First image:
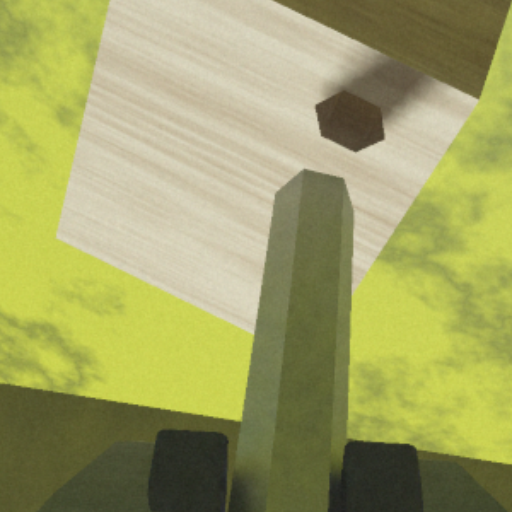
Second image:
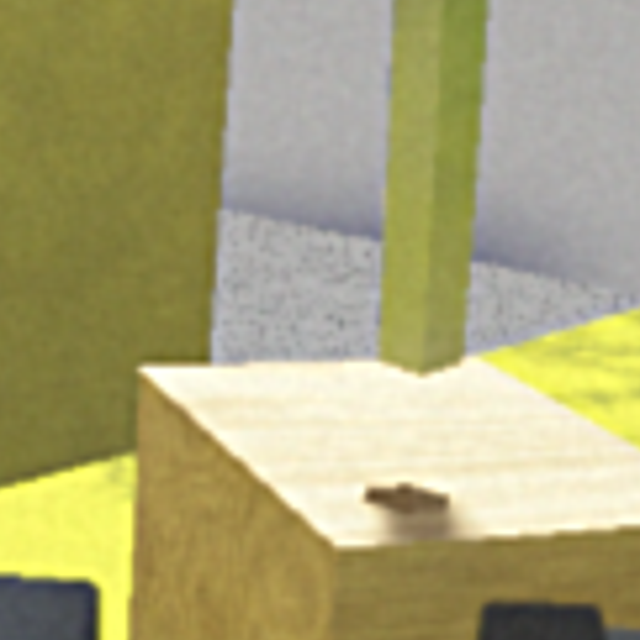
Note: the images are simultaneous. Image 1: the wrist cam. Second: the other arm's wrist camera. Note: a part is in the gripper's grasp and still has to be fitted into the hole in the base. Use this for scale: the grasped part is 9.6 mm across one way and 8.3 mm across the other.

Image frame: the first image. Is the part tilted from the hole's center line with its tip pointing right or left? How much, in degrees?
10° left
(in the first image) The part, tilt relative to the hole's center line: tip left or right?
left
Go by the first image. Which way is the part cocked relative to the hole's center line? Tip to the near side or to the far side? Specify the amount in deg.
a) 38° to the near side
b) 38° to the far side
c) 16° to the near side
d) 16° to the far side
d
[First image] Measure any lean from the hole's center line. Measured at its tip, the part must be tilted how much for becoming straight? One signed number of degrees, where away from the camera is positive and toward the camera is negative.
-16°
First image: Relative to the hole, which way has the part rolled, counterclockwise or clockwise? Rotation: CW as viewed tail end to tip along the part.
counterclockwise
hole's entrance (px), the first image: (349, 122)
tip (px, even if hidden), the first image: (315, 199)
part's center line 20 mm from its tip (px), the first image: (305, 303)
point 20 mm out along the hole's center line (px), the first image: (301, 228)
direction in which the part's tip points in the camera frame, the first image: [0.11, -0.57, 0.81]
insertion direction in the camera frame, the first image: [0.35, -0.69, 0.63]
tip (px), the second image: (419, 354)
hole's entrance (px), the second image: (406, 497)
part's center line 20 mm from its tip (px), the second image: (430, 173)
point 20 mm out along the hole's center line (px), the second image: (424, 305)
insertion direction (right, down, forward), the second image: [-0.06, 0.98, 0.20]
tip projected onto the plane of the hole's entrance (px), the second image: (406, 497)
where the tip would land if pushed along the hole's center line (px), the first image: (350, 122)
